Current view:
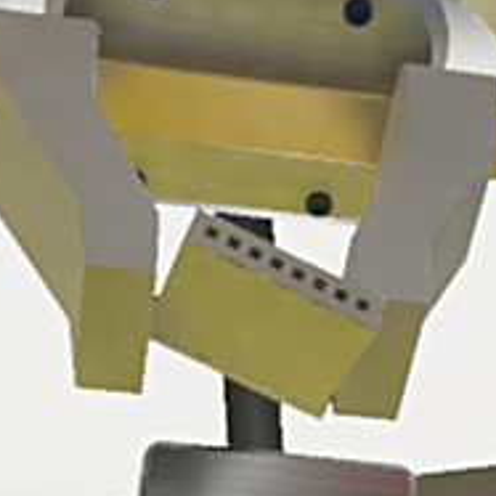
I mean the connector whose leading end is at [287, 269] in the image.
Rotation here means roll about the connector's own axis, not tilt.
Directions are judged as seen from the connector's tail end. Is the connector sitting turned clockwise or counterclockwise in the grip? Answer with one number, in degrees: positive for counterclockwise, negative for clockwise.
18
